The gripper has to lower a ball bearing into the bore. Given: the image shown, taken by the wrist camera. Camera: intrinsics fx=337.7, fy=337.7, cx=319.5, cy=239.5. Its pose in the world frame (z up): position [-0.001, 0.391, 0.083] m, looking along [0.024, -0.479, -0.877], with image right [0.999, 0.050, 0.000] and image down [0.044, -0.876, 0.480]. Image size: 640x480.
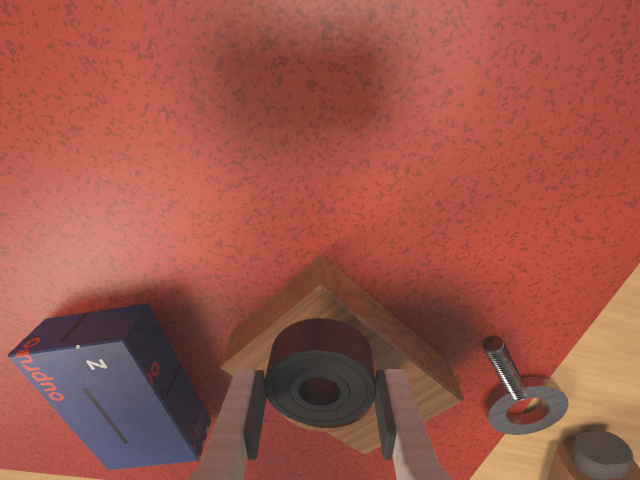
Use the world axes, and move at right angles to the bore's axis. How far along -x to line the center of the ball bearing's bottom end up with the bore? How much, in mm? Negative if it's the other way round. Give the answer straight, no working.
-3

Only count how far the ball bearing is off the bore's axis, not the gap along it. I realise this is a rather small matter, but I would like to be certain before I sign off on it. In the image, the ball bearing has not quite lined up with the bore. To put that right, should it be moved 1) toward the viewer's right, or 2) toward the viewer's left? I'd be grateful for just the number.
1

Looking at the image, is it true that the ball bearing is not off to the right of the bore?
Yes

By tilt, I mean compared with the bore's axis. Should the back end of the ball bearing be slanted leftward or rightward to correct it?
It should be slanted rightward.

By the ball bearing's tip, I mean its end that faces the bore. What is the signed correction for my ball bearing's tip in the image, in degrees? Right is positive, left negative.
-3°

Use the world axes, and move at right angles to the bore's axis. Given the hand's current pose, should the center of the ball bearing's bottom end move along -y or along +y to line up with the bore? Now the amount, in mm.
-y, 22 mm

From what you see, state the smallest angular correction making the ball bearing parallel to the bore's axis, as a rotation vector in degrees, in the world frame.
[0, 3, 0]

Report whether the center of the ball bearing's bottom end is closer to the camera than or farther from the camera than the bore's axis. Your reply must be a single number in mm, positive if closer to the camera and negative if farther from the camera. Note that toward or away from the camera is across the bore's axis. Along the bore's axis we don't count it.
22

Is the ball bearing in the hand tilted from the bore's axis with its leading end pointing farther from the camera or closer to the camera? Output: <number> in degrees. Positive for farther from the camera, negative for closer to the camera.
0

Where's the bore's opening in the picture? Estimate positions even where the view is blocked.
(328, 400)

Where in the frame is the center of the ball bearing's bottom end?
(321, 356)

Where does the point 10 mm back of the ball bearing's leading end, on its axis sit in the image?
(319, 389)

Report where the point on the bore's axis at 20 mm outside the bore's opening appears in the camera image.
(329, 471)

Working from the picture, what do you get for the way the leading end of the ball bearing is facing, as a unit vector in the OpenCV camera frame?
[0.05, -0.48, 0.88]

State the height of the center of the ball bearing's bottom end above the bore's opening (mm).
3 mm

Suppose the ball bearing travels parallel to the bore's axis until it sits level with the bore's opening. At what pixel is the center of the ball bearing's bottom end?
(321, 348)

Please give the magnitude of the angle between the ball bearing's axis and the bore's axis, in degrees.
3°
